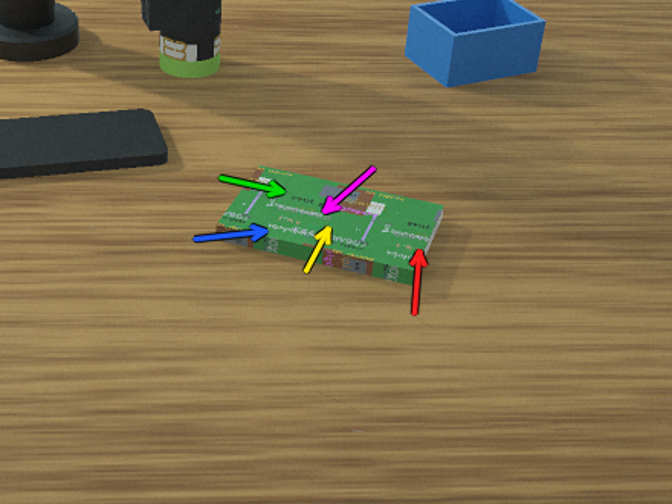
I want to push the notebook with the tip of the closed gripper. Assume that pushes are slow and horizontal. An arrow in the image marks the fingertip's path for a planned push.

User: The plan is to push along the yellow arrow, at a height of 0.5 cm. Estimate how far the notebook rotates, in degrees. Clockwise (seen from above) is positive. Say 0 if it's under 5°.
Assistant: 0
